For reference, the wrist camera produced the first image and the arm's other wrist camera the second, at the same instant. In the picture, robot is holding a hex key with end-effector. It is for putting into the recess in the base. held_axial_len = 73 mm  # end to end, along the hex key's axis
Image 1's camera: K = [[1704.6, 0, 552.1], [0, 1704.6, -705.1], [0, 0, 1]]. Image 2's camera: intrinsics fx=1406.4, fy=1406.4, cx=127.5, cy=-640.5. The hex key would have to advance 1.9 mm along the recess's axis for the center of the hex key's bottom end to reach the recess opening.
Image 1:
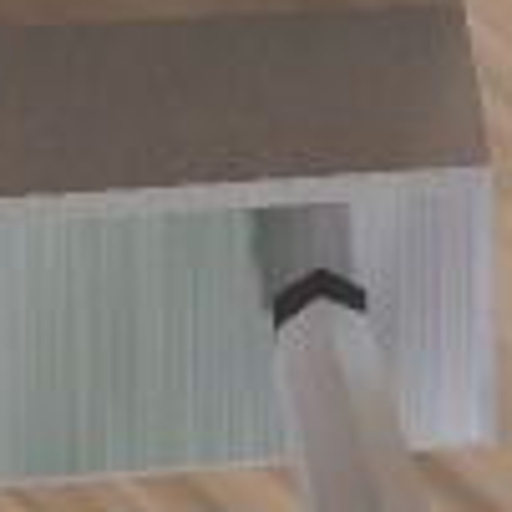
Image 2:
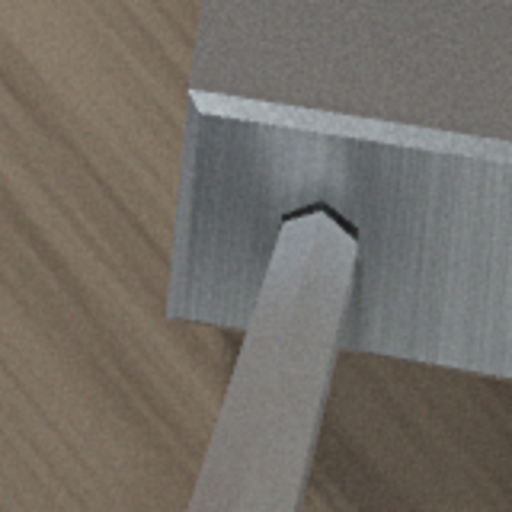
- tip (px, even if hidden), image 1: (319, 344)
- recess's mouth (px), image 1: (319, 320)
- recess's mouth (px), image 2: (317, 244)
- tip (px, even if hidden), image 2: (318, 251)
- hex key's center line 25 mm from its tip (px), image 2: (260, 458)
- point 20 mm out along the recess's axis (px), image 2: (320, 409)
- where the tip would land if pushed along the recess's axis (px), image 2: (318, 237)
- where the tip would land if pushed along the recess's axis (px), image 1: (319, 328)

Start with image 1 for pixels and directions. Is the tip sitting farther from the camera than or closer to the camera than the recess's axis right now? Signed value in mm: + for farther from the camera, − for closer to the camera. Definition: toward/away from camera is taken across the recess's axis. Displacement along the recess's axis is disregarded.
1

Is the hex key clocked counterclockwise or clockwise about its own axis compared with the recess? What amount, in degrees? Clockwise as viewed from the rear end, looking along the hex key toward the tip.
0°

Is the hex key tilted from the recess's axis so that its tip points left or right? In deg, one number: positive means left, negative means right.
10
